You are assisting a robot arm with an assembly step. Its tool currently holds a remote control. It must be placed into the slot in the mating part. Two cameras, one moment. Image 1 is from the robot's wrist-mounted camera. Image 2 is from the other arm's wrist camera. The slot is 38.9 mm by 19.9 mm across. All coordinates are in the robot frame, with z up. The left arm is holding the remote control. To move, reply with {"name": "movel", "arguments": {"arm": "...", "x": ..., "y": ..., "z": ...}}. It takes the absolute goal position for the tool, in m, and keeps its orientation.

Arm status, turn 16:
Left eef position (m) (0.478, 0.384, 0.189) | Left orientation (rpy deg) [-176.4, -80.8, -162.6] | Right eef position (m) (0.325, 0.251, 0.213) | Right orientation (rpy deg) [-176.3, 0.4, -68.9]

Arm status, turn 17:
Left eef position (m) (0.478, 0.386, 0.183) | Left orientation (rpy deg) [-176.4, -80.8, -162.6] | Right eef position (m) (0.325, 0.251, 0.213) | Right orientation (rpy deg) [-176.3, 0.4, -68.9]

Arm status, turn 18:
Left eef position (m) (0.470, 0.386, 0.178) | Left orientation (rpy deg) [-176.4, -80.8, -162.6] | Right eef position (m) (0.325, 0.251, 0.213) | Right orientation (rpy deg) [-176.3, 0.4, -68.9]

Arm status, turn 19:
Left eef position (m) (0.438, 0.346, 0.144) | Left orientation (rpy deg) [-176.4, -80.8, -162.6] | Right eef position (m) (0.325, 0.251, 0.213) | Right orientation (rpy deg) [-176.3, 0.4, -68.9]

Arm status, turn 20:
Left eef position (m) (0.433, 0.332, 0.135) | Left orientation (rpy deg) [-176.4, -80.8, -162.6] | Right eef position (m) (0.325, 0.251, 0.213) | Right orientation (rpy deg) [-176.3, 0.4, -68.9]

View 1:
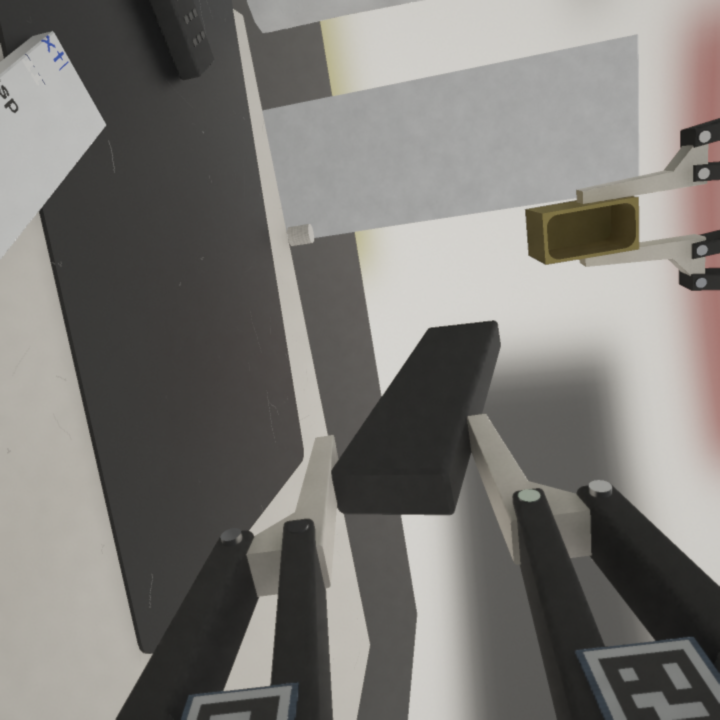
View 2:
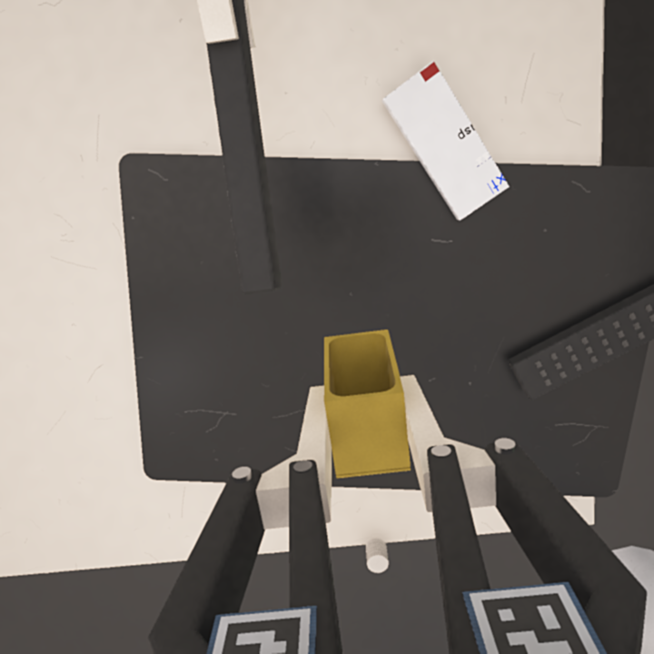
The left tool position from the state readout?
(0.433, 0.332, 0.135)
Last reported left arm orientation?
[-176.4, -80.8, -162.6]
